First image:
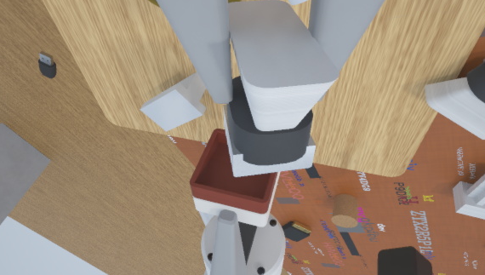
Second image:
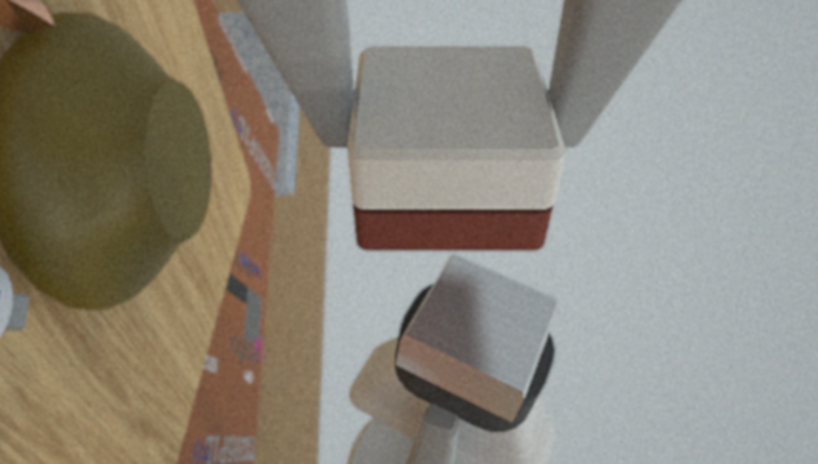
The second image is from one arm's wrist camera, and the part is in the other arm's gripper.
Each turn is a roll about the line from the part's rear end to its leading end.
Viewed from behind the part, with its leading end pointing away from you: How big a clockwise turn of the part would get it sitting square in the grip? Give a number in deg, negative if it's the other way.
9
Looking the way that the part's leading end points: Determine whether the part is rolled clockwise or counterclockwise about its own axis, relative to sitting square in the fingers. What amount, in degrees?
counterclockwise, 9°
